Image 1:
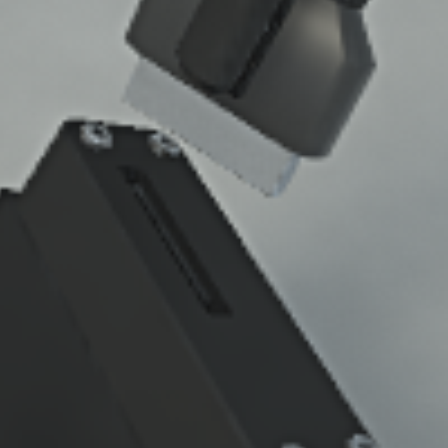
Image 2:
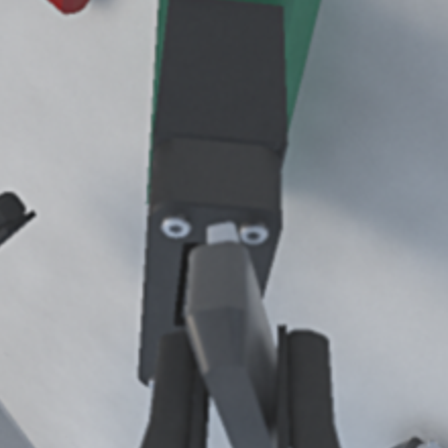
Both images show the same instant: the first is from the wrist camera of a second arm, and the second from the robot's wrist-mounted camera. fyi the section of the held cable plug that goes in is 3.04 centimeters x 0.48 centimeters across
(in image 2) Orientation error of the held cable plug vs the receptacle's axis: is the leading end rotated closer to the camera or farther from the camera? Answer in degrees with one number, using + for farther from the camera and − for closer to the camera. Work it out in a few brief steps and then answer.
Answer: Leading end at (239, 285)
30 mm back along its center line: (241, 417)
If it were straight, that would be at (237, 437)
The difference has a component of 17.1 px closer to the camera
At about 2.7 px/mm, that's 17.1 / 2.7 = 6.3 mm
Its tail end leans asin(6.3 / 30) = 12° that way, so its leading end points farther from the camera
=> 12

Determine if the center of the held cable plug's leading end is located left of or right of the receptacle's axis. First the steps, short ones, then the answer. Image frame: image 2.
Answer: Leading end at (239, 285), receptacle at (189, 288)
Gap along the axis ≈ 7.5 mm
Pushed straight in, it lands at (240, 253)
Its miss has a component of 48.8 px right
Scale that way ≈ 5.04 px/mm
Offset = 48.8 / 5.04 = 9.7 mm
=> Right

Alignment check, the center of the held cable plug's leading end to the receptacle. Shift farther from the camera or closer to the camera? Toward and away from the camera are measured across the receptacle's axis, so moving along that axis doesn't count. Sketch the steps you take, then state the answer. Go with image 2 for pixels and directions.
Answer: Image 2: leading end at (239, 285), receptacle at (189, 288)
Image 1: leading end at (200, 145), receptacle at (174, 238)
Let g be the gap along the axis, d the offset away from image 2's camera, and s the offset to the right in image 2
s ≈ 9.7 mm
In image 2 it looks -1.0 mm out along the axis: 0.83 g + 0.56 d - 0.02 s = -1.0
In image 1 it looks 14.2 mm out along the axis: 0.86 g - 0.28 d + 0.43 s = 14.2
Solving: g = 7.5 mm, d = -12.6 mm
=> Farther

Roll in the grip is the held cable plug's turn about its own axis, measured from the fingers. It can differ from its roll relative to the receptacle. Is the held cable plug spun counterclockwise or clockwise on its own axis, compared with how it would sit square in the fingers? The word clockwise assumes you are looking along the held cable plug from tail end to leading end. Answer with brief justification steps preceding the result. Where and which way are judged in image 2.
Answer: Across its leading end, its midline runs from (227, 287) to (252, 283)
Square in the fingers, that would run from (226, 285) to (252, 285)
So it's rolled about 10° counterclockwise
=> Counterclockwise

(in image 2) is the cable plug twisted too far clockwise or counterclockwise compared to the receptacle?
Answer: counterclockwise

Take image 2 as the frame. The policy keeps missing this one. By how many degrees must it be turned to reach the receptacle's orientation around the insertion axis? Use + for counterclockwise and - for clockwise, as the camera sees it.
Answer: -20°

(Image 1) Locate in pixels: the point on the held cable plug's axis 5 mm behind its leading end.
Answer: (214, 118)

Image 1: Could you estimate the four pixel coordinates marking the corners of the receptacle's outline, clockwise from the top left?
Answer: (117, 165), (142, 168), (234, 315), (209, 316)

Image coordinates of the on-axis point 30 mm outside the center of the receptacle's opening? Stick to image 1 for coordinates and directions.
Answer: (287, 86)

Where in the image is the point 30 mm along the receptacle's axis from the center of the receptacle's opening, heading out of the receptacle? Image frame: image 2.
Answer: (181, 425)

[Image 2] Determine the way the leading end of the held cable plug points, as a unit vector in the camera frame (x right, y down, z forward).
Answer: [0.01, -0.63, 0.78]

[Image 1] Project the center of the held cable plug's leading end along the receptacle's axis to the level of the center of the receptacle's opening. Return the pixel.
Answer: (176, 179)
